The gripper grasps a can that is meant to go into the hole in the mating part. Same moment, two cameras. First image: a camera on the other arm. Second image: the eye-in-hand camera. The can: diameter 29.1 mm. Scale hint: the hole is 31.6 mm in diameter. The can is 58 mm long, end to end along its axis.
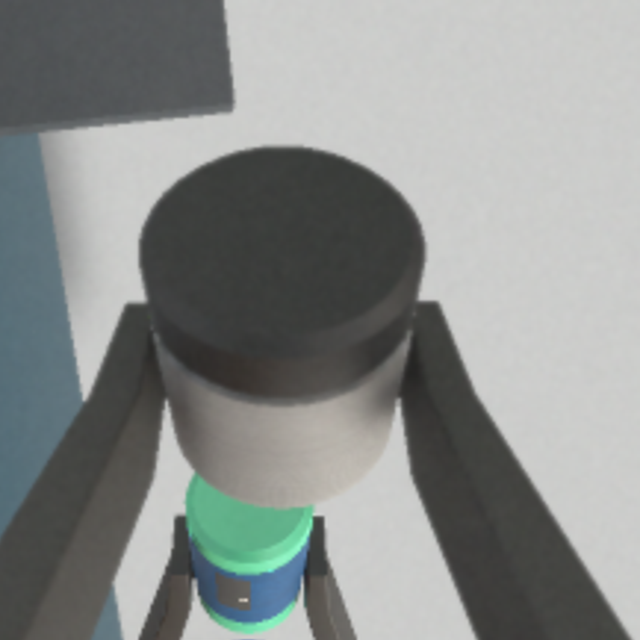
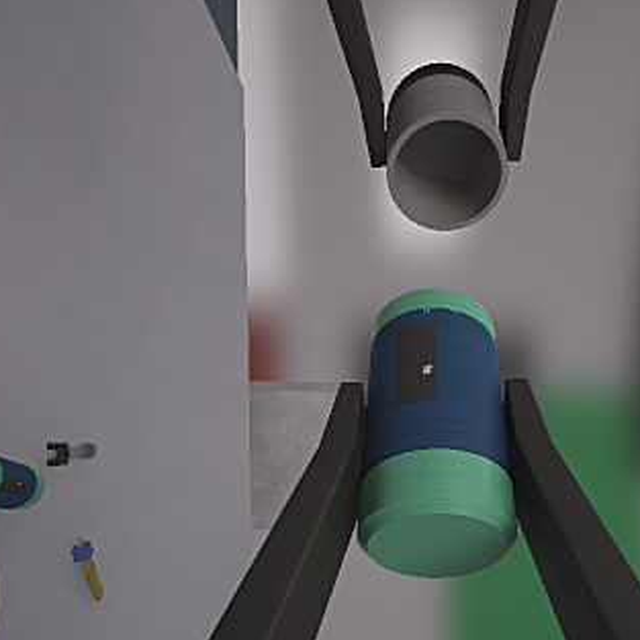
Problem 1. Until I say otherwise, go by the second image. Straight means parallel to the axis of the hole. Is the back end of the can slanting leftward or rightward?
It slants leftward.

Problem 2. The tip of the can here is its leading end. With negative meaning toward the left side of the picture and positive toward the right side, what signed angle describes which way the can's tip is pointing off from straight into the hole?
+2°

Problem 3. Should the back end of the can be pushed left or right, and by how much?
Right, 2°

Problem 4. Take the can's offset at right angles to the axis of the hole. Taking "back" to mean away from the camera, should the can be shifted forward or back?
forward

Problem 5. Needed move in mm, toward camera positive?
10.7 mm

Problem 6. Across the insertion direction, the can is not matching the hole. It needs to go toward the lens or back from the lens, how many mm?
Toward the lens, 10.7 mm.

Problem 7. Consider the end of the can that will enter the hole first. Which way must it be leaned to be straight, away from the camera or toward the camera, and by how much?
Away from the camera, 2°

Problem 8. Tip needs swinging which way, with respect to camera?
Away from the camera.

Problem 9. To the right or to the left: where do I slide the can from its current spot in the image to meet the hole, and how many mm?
To the right, 8.3 mm
